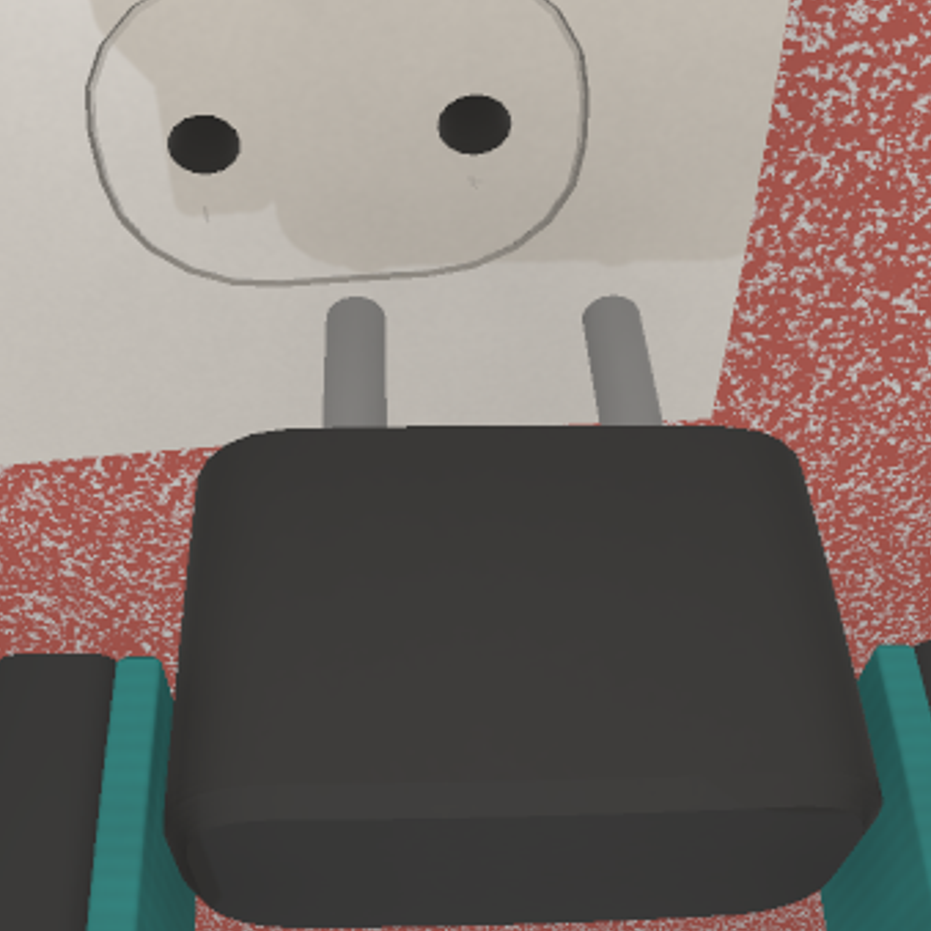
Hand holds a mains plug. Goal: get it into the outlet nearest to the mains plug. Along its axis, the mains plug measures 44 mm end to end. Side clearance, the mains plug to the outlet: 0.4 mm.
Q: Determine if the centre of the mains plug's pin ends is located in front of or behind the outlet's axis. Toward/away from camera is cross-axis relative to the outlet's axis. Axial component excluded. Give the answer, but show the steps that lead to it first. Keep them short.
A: Tip at (483, 312), outlet at (338, 133)
Gap along the axis ≈ 5.2 mm
Pushed straight in, it lands at (478, 267)
Its miss has a component of 145.3 px away from the viewer
Scale that way ≈ 10.66 px/mm
Offset = 145.3 / 10.66 = 13.6 mm
Answer: Behind
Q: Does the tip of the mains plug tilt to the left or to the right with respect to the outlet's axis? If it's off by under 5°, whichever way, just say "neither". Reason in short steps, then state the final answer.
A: Tip at (483, 312)
30 mm back along its center line: (512, 652)
If it were straight, that would be at (525, 655)
The difference has a component of 13.7 px to the left
At about 16.78 px/mm, that's 13.7 / 16.78 = 0.8 mm
Its tail end leans asin(0.8 / 30) = 2° that way, so its tip points to the right
Answer: neither
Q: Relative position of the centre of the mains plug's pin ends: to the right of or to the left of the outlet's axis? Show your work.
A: Tip at (483, 312), outlet at (338, 133)
Gap along the axis ≈ 5.2 mm
Pushed straight in, it lands at (478, 267)
Its miss has a component of 127.5 px to the right
Scale that way ≈ 13.65 px/mm
Offset = 127.5 / 13.65 = 9.3 mm
Answer: Right
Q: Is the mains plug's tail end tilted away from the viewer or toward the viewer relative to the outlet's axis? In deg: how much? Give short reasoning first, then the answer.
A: Tip at (483, 312)
30 mm back along its center line: (512, 652)
If it were straight, that would be at (525, 655)
The difference has a component of 3.7 px toward the viewer
At about 8.88 px/mm, that's 3.7 / 8.88 = 0.4 mm
Its tail end leans asin(0.4 / 30) = 1° that way, so its tip points away from the viewer
Answer: 1° toward
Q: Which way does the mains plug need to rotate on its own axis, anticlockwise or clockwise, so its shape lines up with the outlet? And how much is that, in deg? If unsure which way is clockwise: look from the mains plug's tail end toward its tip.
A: 2° anticlockwise
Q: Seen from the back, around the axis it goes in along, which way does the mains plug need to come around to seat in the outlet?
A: Counterclockwise
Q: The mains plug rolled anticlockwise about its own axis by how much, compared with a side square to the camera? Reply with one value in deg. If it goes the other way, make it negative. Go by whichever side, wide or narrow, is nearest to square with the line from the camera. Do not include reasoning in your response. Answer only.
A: -6
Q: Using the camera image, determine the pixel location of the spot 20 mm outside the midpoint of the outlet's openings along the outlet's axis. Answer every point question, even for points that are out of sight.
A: (341, 322)
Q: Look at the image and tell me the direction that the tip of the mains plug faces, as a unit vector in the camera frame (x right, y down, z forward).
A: [-0.01, -0.83, 0.55]
